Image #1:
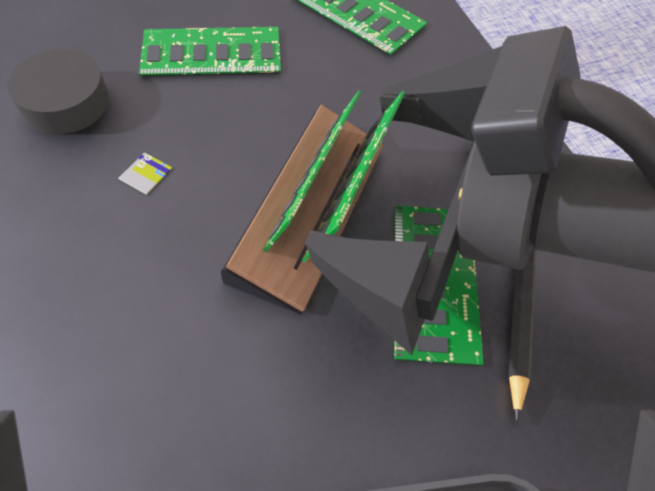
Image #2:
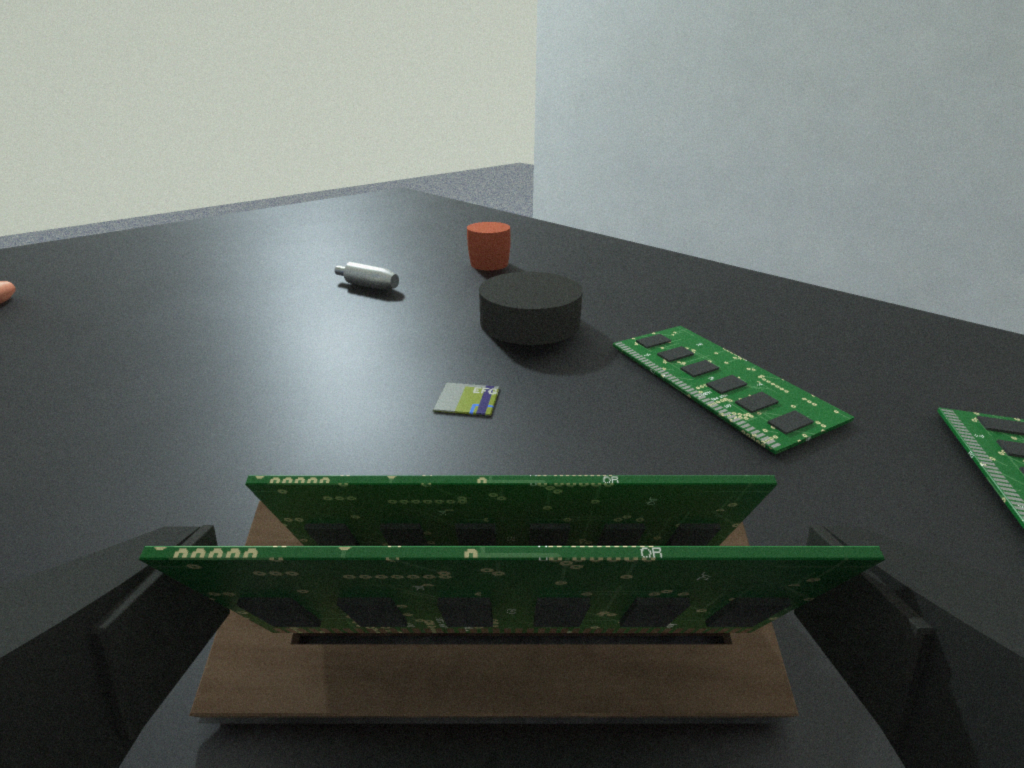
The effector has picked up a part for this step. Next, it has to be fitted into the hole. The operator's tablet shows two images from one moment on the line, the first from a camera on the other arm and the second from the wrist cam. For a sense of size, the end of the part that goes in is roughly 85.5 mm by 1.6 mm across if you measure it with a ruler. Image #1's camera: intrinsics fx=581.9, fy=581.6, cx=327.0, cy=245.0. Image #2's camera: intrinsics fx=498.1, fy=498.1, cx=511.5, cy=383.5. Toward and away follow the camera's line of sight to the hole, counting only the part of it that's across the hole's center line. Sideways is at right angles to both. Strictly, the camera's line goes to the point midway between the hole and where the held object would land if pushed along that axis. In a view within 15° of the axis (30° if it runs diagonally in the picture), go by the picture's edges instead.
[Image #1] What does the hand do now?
It's lined up and straight, so push it straight in.
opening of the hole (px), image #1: (329, 202)
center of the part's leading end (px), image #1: (337, 194)
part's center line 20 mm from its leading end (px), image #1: (354, 175)
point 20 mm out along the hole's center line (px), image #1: (345, 185)
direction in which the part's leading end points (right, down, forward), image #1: [-0.37, 0.35, 0.86]
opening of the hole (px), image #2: (511, 638)
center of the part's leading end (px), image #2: (511, 628)
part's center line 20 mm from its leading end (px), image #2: (511, 599)
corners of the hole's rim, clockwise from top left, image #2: (300, 631), (722, 631), (725, 644), (297, 644)
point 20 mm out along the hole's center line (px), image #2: (511, 613)
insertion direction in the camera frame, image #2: [0.00, 0.60, 0.80]
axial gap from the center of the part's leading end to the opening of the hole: 9.9 mm
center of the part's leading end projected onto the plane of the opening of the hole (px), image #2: (511, 639)
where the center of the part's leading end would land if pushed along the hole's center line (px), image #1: (330, 202)
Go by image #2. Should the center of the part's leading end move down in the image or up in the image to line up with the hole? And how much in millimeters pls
0.2 mm up
